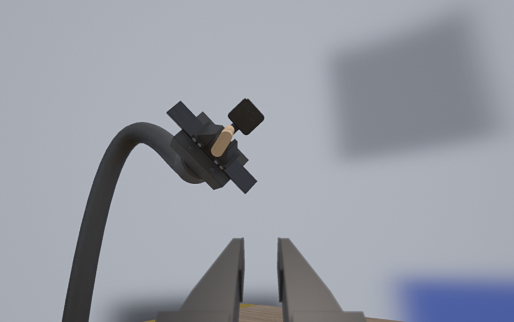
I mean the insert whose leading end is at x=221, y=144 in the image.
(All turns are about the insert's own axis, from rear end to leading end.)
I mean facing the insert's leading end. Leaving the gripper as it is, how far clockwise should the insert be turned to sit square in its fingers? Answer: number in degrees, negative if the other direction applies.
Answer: 14

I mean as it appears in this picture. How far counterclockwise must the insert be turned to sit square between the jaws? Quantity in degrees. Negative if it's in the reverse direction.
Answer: -14

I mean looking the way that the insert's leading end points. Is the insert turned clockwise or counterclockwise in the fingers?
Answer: Clockwise

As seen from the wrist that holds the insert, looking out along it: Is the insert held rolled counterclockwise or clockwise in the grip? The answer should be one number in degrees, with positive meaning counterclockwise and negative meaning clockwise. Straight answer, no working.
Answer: -14

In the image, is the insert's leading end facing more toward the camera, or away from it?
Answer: Toward
